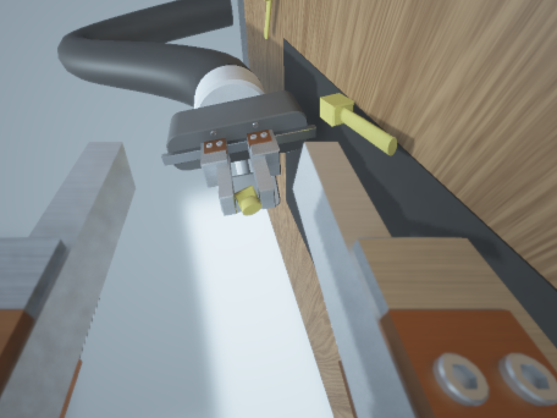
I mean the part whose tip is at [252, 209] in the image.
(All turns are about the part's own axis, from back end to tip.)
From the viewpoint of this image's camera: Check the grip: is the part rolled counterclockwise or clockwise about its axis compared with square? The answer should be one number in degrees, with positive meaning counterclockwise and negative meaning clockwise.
16
